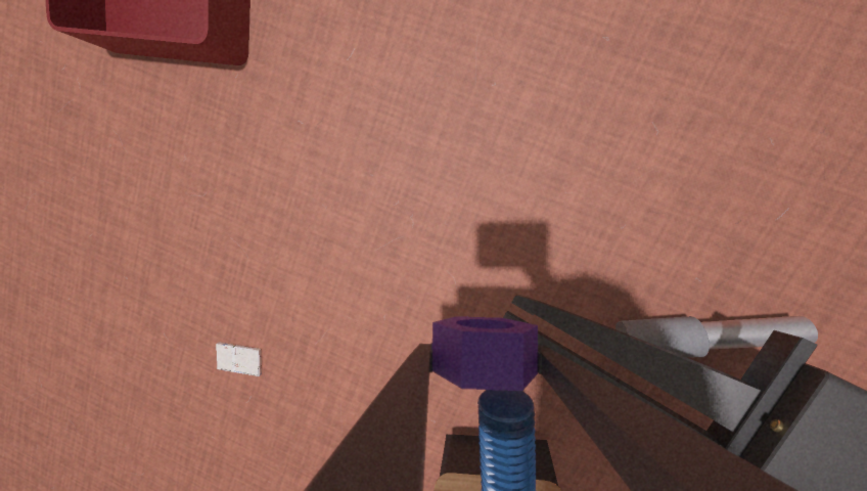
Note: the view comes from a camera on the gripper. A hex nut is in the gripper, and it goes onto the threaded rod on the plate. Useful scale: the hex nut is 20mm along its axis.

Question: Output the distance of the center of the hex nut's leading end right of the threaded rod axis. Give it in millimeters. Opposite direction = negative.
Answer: -8.3

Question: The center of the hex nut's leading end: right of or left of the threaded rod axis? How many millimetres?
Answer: 8.3 mm left

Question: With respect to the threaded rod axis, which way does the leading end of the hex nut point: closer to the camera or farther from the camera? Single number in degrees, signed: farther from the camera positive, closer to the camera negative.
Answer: -14

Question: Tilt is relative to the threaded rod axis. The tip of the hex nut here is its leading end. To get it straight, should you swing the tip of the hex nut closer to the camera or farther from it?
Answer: farther
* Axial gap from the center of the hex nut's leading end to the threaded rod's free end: 12.7 mm
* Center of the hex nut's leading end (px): [484, 373]
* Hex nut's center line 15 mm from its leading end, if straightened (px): [482, 339]
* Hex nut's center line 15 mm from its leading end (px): [484, 336]
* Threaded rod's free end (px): [505, 400]
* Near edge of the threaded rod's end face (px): [506, 418]
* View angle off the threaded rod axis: 55°
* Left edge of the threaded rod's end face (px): [479, 399]
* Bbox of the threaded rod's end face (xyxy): [479, 385, 532, 418]
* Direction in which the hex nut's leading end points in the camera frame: [-0.03, 1.00, -0.08]
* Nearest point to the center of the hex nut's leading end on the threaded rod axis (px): [504, 372]

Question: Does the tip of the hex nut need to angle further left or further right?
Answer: Further right
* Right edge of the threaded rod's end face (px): [532, 402]
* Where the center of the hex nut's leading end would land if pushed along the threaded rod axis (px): [485, 401]
